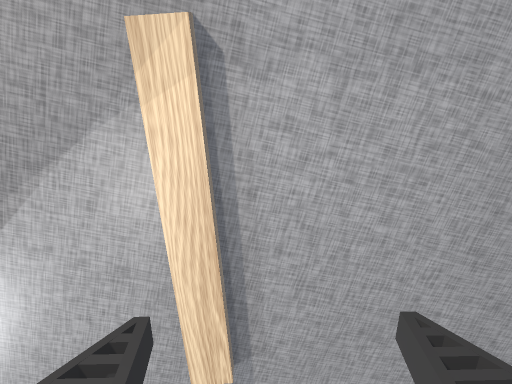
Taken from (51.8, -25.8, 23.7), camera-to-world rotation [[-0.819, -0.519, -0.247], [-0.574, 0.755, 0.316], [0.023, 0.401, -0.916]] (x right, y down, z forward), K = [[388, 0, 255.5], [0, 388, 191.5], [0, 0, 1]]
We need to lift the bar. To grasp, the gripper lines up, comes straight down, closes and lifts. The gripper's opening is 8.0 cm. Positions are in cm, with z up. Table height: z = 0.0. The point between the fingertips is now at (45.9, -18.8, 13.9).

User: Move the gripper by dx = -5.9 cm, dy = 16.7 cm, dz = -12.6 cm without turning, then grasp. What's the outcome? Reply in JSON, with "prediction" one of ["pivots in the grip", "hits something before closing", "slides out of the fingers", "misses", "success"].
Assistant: {"prediction": "success"}
